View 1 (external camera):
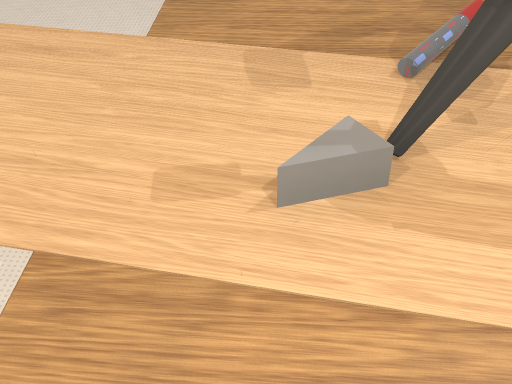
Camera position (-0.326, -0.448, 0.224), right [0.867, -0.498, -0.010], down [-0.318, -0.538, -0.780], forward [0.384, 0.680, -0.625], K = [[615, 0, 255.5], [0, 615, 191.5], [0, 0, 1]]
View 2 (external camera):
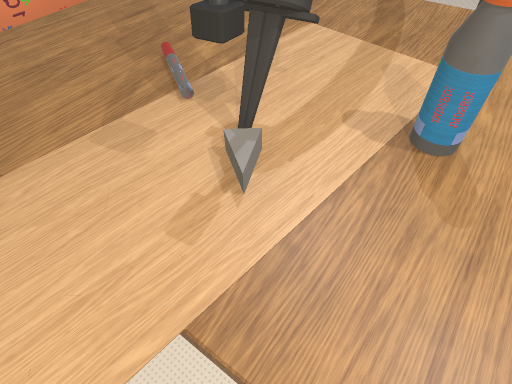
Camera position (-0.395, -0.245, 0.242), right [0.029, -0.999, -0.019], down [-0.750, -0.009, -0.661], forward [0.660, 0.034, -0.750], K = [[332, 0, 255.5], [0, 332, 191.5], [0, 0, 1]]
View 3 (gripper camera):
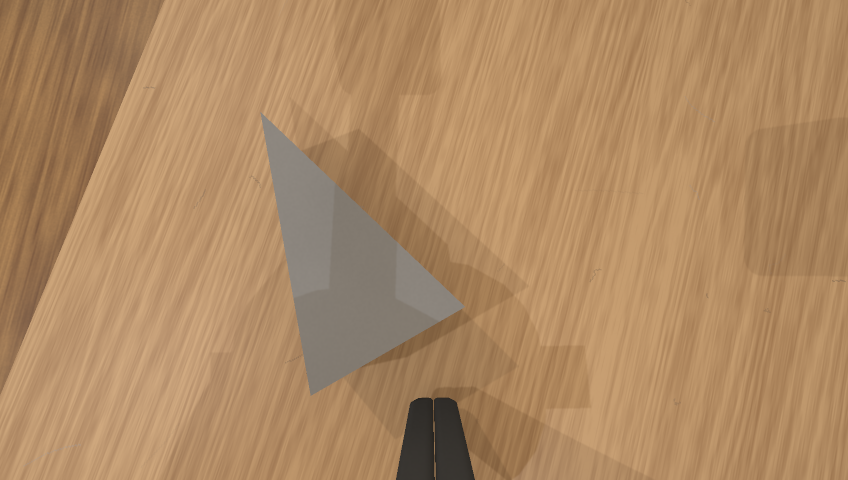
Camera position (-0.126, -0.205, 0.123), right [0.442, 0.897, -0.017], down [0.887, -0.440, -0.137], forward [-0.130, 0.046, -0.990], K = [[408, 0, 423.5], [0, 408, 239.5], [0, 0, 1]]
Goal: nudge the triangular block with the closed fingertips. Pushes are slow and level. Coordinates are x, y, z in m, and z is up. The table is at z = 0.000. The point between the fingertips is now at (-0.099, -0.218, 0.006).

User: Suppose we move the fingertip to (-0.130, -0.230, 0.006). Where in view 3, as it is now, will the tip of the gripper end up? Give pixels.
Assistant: (346, 321)

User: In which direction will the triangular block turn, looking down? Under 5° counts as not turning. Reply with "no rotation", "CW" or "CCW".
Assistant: CW

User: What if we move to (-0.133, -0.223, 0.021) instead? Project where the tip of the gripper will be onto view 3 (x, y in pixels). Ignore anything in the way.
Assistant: (355, 304)
